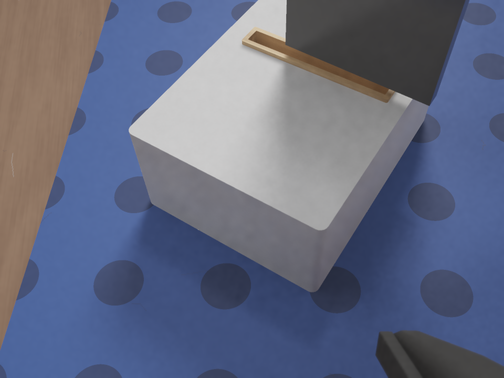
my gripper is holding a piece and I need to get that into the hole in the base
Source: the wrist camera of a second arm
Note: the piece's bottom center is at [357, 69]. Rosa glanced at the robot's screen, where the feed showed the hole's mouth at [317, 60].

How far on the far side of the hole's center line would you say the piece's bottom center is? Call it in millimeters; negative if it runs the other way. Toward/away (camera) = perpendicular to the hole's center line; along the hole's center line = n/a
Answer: -6
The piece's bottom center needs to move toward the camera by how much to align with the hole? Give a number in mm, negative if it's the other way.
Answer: -6
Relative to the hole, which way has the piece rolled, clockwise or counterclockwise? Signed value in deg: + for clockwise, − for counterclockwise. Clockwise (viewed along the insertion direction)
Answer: 1
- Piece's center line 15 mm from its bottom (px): [363, 34]
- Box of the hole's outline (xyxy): [247, 30, 392, 94]
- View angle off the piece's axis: 47°
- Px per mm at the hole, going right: 2.9
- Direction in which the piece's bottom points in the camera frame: [0.03, 0.57, 0.82]
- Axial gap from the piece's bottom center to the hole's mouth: 3 mm
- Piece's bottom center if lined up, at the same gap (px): [317, 54]
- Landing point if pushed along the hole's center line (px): [356, 75]
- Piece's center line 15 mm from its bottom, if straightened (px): [363, 33]
